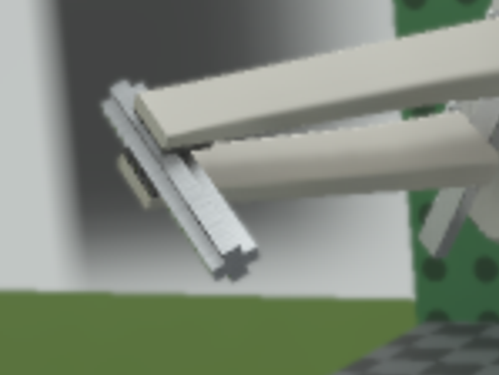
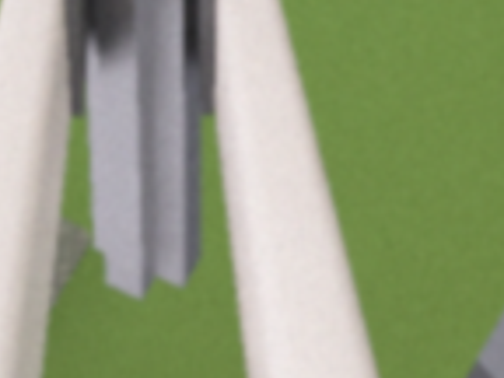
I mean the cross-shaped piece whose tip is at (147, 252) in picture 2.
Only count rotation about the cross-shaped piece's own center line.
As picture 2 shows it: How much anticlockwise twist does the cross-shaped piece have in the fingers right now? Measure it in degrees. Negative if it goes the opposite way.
-28

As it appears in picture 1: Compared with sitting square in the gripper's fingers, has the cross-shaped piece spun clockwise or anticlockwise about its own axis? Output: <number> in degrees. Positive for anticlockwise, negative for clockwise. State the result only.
+28
